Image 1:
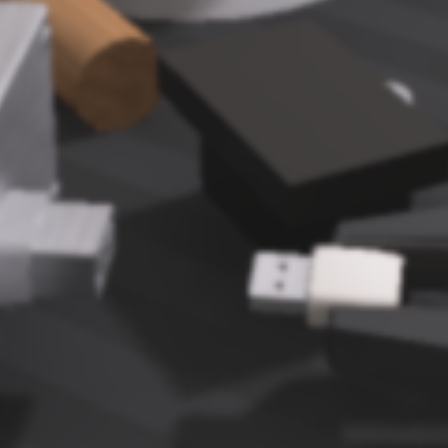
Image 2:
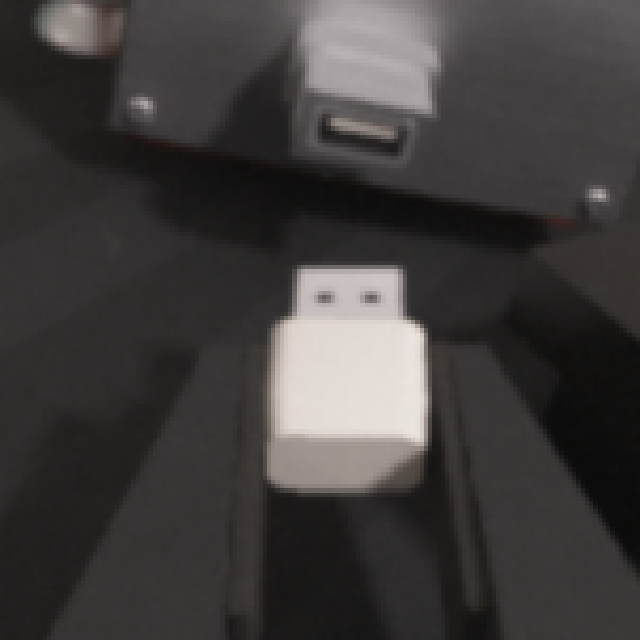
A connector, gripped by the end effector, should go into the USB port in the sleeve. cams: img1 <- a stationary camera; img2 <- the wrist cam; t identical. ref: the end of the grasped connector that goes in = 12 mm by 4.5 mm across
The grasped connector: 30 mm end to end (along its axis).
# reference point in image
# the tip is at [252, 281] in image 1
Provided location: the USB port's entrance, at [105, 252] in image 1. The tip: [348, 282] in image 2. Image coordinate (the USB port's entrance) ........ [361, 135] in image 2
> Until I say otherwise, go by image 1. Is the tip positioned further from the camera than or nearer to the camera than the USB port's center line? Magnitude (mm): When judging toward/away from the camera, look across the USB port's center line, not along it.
Further, 2.2 mm
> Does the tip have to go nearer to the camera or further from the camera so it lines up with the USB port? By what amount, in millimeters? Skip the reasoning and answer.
Nearer, 2.2 mm
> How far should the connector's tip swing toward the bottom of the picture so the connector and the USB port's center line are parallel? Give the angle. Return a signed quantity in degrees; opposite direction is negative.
2
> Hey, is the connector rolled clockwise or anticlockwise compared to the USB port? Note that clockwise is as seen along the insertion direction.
Anticlockwise
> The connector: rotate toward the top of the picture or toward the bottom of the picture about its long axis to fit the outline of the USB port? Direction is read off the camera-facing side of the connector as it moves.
Up
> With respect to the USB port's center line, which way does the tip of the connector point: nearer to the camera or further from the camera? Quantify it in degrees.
Nearer, 2°
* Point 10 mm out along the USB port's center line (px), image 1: [154, 254]
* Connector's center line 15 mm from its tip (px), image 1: [326, 287]
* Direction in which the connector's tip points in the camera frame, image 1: [-1.00, -0.09, -0.03]
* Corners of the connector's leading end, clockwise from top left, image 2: [298, 267], [399, 268], [398, 297], [298, 296]
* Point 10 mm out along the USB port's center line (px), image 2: [362, 169]
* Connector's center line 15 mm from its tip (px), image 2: [347, 366]
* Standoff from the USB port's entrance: 30.1 mm
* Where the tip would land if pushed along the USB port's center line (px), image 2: [350, 163]
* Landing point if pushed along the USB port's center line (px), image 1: [105, 273]
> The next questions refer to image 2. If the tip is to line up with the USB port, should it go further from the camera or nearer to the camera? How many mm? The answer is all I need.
Nearer, 4.6 mm
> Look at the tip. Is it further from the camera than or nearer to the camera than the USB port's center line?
Further
